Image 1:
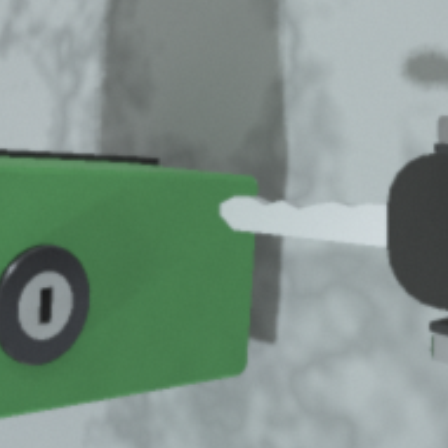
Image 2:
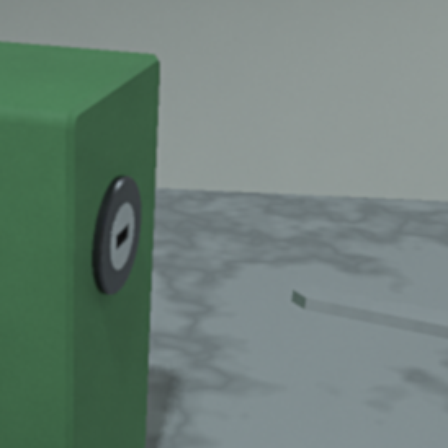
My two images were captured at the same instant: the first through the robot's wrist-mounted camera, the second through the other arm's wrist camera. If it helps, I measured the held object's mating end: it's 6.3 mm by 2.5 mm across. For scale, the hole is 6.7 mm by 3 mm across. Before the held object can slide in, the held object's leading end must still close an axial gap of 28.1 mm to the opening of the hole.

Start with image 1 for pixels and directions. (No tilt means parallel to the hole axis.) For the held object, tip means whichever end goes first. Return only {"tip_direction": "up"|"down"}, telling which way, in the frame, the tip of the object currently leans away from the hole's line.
{"tip_direction": "down"}
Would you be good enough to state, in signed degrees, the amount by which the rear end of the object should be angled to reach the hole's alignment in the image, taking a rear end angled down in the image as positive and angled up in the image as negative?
+3°
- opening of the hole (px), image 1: (45, 305)
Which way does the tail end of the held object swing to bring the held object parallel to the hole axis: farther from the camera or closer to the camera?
closer
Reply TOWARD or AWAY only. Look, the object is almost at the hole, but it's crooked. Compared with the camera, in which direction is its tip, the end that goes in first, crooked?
TOWARD
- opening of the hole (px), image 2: (122, 236)
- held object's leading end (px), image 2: (293, 293)
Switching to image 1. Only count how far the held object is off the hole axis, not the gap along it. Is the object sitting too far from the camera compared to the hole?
Yes
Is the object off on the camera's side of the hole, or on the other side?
the other side
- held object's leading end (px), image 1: (224, 209)
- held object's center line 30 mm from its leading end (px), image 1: (387, 224)
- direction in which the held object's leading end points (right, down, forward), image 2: [-0.92, -0.22, 0.31]
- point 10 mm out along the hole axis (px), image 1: (80, 316)
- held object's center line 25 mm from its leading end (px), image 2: (425, 320)
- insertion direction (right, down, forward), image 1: [-0.65, -0.01, 0.76]
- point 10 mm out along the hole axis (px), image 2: (174, 244)
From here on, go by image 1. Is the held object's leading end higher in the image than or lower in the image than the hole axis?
higher
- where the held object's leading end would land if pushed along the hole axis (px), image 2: (155, 271)
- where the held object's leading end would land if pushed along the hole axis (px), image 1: (115, 193)
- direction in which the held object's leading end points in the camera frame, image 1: [-0.69, 0.02, 0.72]
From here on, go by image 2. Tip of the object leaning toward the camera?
Yes
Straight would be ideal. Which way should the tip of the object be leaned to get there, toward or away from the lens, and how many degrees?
Away from the lens, 3°
